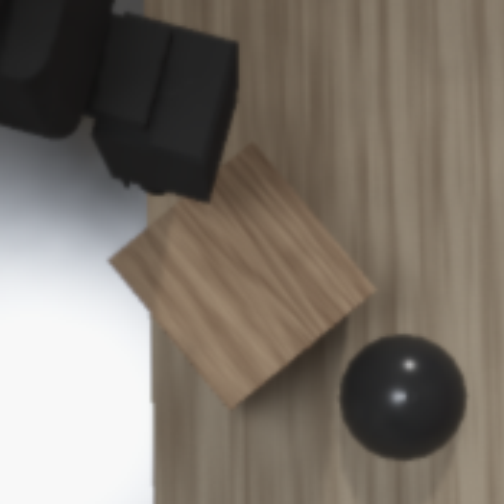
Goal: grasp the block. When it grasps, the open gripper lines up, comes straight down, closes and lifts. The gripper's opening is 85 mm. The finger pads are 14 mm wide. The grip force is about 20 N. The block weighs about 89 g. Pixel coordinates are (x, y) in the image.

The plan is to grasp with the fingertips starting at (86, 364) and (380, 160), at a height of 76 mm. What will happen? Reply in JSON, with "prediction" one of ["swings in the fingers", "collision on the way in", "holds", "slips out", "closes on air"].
{"prediction": "closes on air"}
